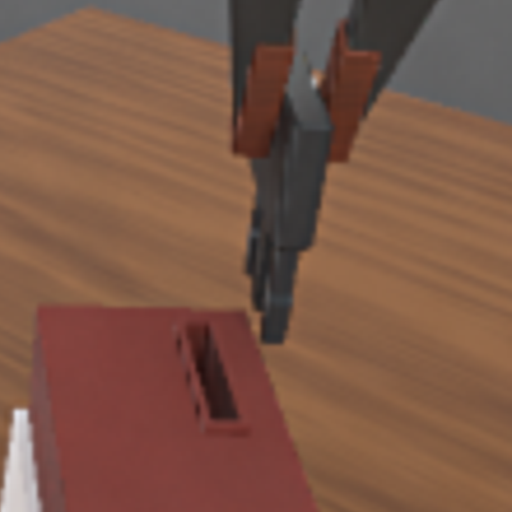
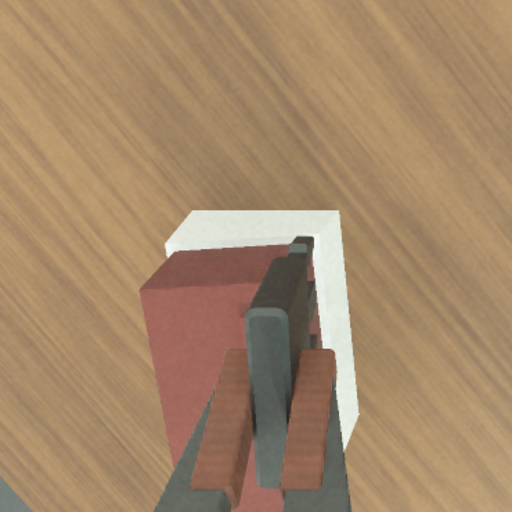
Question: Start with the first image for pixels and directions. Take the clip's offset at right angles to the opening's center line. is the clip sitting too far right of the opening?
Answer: yes
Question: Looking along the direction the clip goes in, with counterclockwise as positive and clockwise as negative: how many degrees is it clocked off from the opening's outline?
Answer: -4°
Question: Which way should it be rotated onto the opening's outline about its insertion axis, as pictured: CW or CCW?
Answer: CCW
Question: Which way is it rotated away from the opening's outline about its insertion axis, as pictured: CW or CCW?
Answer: CW
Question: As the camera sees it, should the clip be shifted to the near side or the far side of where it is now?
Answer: the near side
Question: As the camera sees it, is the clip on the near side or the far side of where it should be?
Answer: the far side
